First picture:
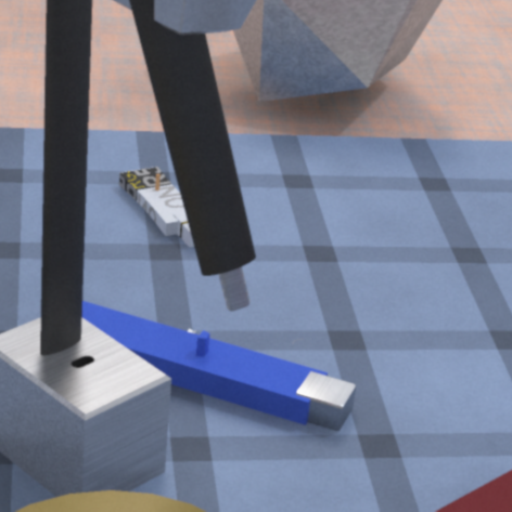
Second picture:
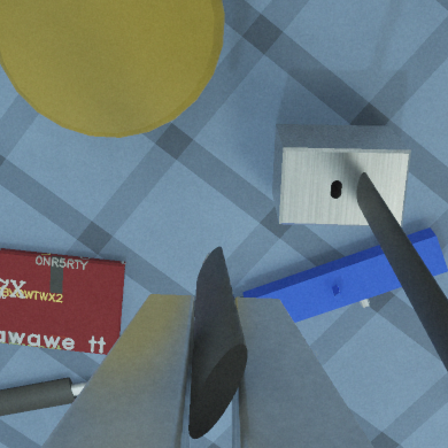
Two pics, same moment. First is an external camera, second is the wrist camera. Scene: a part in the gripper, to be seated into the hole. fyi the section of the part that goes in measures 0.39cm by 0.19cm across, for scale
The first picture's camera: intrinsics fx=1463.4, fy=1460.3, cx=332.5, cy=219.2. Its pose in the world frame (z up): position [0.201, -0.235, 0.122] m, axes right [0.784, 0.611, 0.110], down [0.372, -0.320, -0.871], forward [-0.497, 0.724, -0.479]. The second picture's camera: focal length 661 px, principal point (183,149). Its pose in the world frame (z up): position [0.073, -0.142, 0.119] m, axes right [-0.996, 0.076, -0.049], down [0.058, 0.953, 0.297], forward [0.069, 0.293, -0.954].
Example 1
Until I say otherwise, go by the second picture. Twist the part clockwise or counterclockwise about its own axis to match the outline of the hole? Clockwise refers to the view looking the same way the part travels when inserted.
counterclockwise

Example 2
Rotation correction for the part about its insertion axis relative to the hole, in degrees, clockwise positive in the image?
-28

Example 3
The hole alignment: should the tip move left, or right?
right

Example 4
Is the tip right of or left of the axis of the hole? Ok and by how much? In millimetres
30 mm left
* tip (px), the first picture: (238,305)
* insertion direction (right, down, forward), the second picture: [0.05, -0.30, 0.95]
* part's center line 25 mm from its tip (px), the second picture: (210,281)
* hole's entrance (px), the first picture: (82,361)
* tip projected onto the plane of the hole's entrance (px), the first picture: (227,425)
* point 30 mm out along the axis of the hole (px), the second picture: (363,246)

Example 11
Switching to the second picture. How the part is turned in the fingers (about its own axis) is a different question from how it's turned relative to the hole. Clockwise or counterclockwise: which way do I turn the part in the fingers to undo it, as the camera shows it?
counterclockwise

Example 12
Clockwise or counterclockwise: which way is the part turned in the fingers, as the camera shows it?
clockwise

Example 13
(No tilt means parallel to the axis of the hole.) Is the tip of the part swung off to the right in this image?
No.
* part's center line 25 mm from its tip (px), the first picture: (209,186)
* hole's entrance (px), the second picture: (336,189)
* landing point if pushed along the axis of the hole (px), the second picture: (210,214)

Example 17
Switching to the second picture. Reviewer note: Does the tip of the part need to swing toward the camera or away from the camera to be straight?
The tip needs to swing 18° toward the camera.
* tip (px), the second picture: (209,260)
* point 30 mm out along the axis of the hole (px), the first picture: (87,211)
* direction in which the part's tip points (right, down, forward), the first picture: [0.13, 0.74, 0.67]
